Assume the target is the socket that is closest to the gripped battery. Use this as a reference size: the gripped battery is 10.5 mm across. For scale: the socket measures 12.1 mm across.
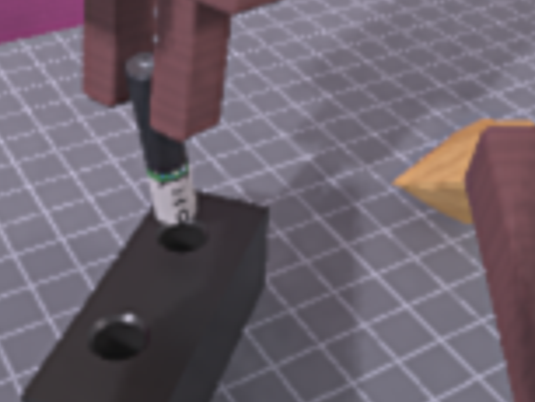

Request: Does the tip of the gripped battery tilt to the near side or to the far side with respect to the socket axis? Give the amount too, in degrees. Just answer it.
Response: Far side, 2.7°

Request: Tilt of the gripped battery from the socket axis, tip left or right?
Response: Right

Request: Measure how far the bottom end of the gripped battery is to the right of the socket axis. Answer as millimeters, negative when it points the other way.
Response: -1.3

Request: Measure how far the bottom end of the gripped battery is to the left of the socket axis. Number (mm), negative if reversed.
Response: +1.3
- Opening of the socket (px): [182, 234]
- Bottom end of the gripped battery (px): [176, 210]
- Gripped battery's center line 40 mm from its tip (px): [150, 78]
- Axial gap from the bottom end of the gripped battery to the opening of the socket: 9.2 mm
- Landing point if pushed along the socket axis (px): [177, 237]
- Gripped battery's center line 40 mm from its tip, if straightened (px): [170, 72]
